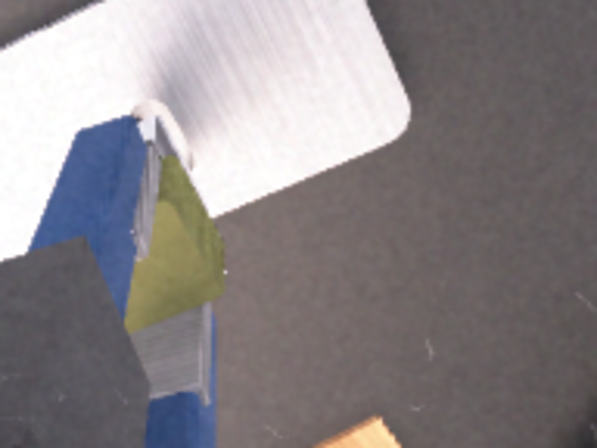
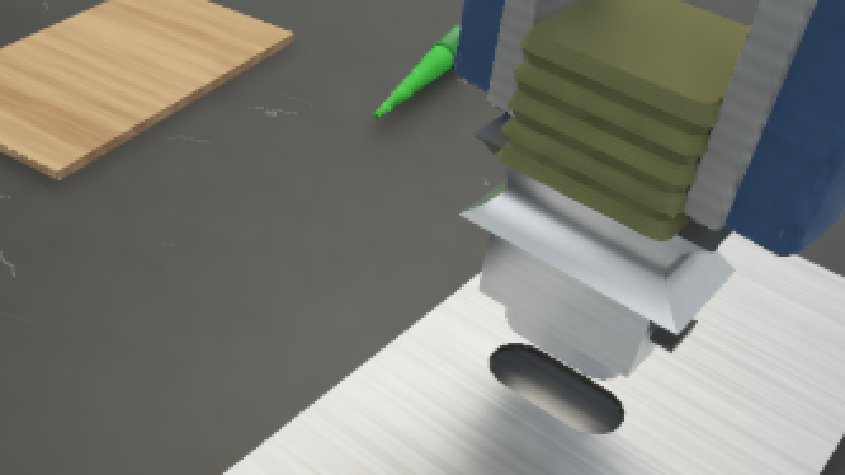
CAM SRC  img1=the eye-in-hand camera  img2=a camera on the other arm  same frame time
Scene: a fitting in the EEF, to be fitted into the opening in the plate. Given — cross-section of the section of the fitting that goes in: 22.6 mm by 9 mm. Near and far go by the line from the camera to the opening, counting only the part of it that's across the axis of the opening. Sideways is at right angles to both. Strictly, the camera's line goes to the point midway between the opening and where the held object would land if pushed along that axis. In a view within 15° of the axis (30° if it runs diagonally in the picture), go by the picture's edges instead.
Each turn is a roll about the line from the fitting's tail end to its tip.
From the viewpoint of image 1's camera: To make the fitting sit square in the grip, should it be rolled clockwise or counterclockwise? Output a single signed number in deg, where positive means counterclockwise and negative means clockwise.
-7
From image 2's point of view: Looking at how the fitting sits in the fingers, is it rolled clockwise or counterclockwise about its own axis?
counterclockwise
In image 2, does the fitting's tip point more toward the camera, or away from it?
away
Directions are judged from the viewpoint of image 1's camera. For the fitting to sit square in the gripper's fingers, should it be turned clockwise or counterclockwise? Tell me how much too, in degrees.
7° clockwise
